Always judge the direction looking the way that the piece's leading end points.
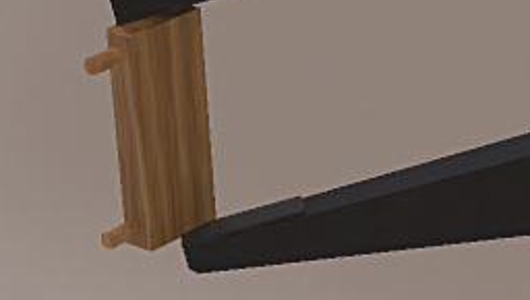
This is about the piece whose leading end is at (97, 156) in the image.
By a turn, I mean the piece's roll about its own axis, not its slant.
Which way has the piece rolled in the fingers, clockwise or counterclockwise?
counterclockwise
